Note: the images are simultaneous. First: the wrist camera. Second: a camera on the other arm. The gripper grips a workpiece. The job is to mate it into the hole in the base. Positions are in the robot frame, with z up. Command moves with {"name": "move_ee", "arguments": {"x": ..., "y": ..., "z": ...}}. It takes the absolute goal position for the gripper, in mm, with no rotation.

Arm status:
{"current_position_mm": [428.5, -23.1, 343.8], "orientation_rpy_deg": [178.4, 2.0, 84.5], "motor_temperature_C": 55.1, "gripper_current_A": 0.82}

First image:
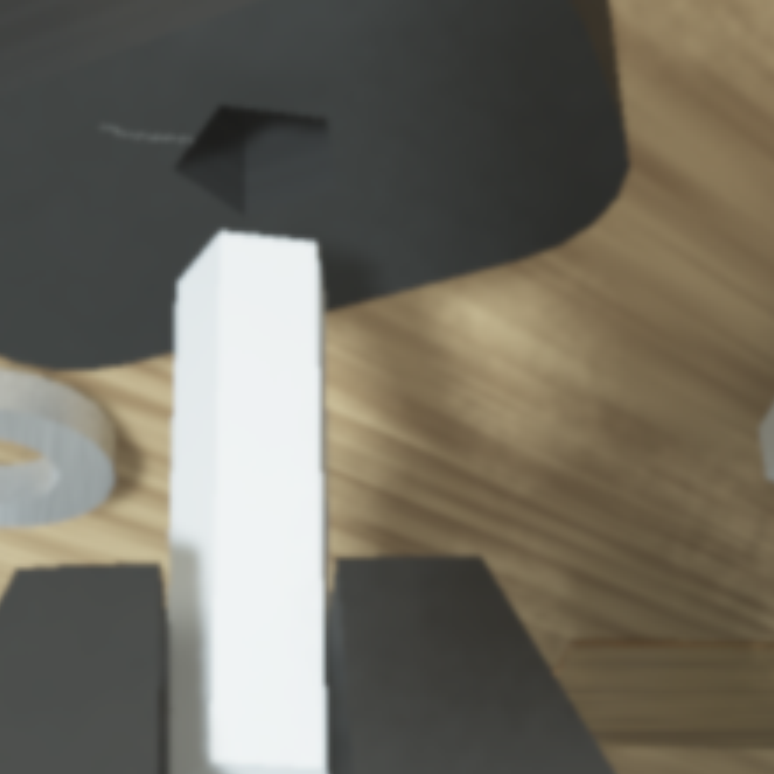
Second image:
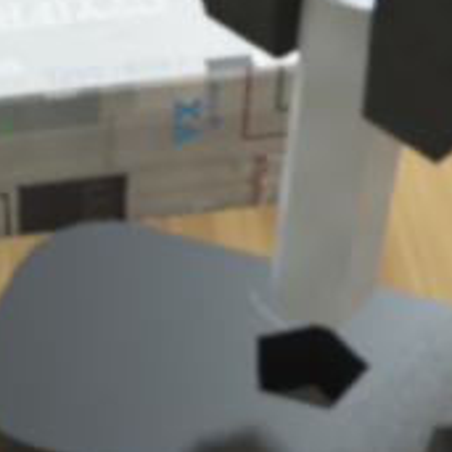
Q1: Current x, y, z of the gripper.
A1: [428.5, -23.1, 343.8]
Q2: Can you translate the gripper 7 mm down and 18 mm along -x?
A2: {"name": "move_ee", "arguments": {"x": 410.5, "y": -23.1, "z": 336.8}}
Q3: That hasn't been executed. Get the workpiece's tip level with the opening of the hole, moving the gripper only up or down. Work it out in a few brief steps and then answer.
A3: Now at [428.5, -23.1, 343.8]
Move by [0.0, 0.0, -9.5]
x: 428.5 + 0.0 = 428.5
y: -23.1 + 0.0 = -23.1
z: 343.8 - 9.5 = 334.3
Final answer: {"name": "move_ee", "arguments": {"x": 428.5, "y": -23.1, "z": 334.3}}
